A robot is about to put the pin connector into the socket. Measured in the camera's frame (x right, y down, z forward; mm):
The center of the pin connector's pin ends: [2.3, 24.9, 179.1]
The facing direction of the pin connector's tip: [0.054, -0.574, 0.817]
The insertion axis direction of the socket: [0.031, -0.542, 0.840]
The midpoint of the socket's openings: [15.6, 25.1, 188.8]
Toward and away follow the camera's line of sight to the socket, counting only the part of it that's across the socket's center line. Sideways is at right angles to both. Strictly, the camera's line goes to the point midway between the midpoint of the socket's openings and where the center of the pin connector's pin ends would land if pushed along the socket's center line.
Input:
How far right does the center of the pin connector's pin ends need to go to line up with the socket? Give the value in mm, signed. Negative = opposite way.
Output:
12.8

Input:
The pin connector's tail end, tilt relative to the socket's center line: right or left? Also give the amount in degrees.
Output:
left, 1°

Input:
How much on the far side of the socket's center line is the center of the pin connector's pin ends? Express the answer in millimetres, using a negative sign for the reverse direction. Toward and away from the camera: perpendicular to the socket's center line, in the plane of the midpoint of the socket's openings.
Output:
-6.0

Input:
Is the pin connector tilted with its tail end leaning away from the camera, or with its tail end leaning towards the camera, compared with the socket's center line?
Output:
away
